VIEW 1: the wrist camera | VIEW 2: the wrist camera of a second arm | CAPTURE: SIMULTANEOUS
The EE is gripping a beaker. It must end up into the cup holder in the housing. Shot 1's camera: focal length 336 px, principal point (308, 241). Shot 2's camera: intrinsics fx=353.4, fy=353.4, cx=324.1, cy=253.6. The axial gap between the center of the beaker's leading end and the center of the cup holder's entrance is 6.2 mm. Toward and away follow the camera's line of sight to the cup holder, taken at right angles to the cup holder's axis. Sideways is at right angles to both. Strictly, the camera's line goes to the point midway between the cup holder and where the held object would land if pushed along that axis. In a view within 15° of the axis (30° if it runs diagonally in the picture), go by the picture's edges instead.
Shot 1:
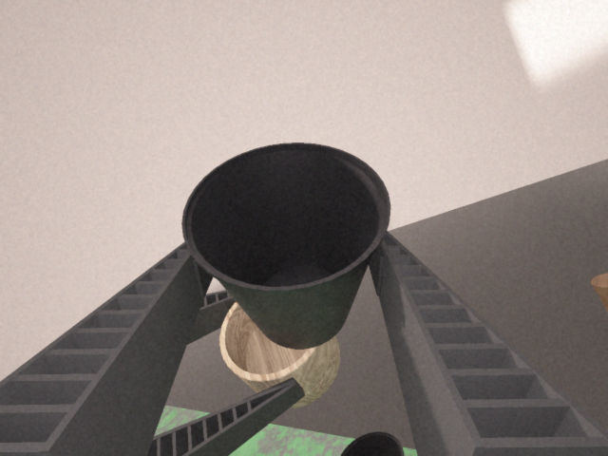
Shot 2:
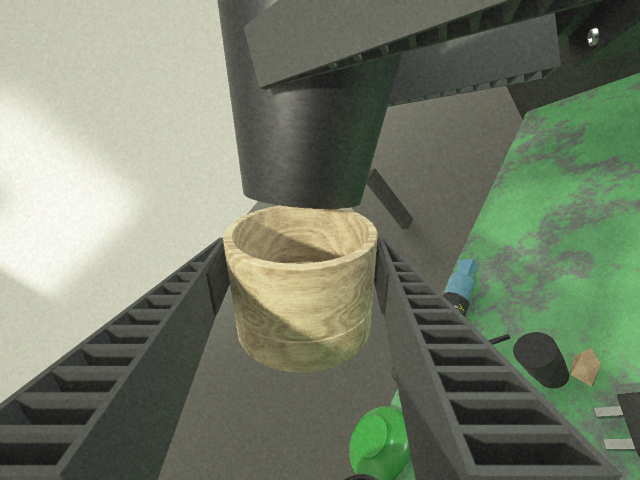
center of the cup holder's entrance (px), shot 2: (301, 229)
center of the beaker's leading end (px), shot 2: (302, 196)
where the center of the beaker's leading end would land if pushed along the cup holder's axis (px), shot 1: (304, 309)
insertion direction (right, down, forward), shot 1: [0.26, 0.64, 0.72]
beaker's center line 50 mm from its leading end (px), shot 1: (291, 239)
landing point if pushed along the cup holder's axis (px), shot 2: (303, 210)
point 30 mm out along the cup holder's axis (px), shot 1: (248, 294)
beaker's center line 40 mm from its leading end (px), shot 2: (310, 91)
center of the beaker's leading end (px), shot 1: (301, 303)
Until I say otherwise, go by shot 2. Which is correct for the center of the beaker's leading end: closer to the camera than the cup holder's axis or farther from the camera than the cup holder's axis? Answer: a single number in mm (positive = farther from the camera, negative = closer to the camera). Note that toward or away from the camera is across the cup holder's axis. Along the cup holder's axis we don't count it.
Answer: 19.4
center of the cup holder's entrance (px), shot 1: (270, 324)
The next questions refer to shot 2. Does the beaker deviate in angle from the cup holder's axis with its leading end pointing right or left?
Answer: left
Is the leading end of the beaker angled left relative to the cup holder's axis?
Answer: yes
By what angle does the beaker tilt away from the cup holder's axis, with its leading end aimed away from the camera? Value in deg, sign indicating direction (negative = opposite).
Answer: -10
